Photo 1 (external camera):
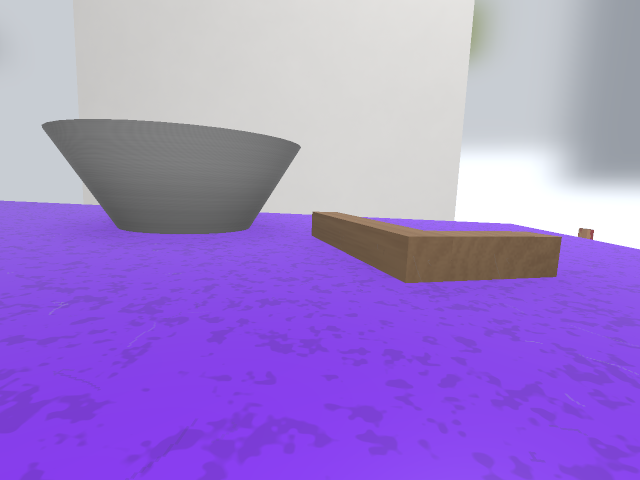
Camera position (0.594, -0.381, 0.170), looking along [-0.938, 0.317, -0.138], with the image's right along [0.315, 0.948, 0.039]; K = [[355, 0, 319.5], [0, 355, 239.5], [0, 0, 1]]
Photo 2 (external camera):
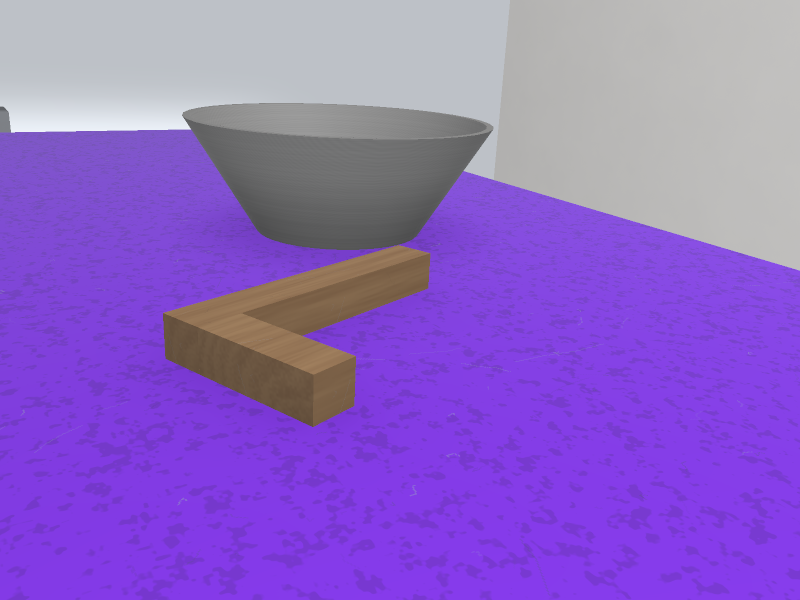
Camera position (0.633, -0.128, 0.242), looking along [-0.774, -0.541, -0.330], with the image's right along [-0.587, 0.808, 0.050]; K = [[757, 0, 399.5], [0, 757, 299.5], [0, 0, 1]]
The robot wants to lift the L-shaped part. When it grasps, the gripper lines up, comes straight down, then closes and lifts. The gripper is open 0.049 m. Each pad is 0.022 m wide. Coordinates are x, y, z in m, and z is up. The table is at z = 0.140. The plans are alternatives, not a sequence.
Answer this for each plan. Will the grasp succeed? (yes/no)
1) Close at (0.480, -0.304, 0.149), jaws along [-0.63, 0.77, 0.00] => yes
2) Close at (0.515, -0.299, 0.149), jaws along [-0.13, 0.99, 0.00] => no
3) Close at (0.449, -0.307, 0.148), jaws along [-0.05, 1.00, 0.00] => yes
